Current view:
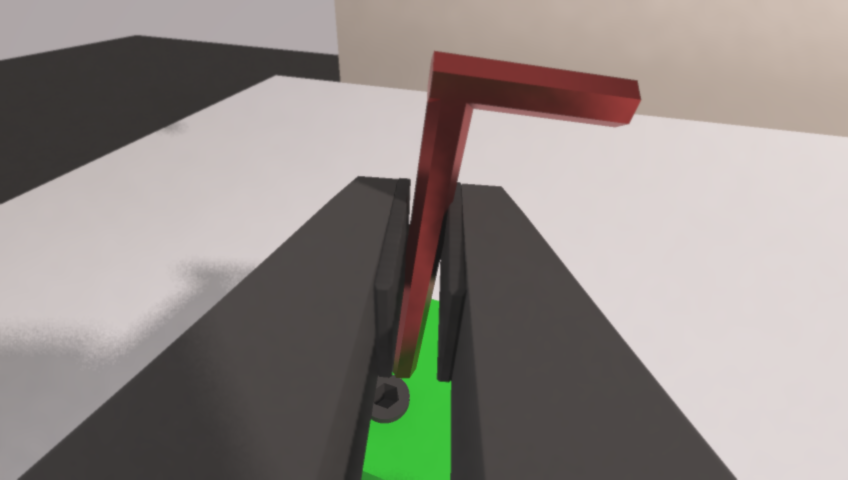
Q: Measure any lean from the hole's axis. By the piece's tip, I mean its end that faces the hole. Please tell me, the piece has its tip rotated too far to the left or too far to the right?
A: Too far to the left.
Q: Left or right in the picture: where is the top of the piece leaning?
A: Right
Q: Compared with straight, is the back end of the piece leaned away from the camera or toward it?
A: Toward the camera
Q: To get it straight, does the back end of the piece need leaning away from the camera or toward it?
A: Away from the camera
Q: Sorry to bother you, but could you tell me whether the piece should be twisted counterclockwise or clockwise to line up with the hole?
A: Clockwise
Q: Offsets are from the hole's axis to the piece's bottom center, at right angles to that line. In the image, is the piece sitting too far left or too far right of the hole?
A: Right
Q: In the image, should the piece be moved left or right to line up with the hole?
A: Left
